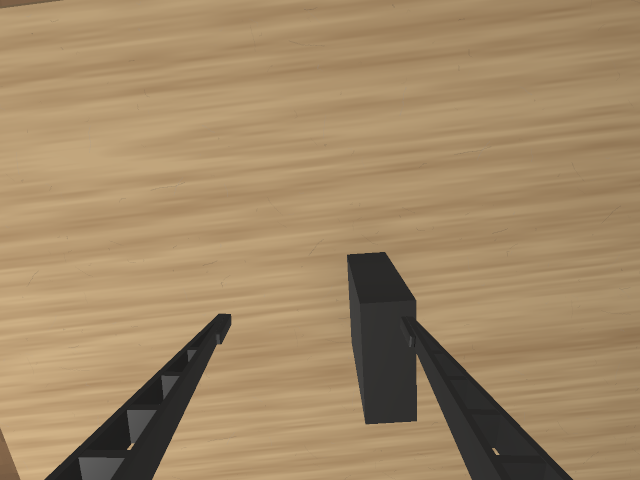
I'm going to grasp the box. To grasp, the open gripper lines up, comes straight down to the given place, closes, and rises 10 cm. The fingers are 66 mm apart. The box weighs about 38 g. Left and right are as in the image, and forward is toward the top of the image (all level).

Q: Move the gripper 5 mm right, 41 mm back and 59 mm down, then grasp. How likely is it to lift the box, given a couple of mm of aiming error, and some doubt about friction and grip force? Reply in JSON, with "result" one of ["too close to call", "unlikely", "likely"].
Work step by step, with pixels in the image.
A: Open fingertips: [268, 337] and [382, 339]
Their height above the table: 54 mm
Way in: a finger hits the box at [393, 365].
Answer: {"result": "unlikely"}

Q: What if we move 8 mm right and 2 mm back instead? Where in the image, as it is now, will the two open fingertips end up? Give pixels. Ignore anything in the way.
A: [252, 322] and [420, 325]

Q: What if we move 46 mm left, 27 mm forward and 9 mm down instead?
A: [116, 246] and [282, 248]

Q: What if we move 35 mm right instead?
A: [321, 318] and [489, 321]

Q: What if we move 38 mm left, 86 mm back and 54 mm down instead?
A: [198, 409] and [309, 411]

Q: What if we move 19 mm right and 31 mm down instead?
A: [287, 289] and [426, 291]

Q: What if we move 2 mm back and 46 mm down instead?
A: [252, 282] and [380, 284]

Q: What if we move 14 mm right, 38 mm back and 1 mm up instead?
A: [271, 404] and [430, 406]

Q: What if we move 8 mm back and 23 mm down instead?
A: [244, 311] and [388, 313]
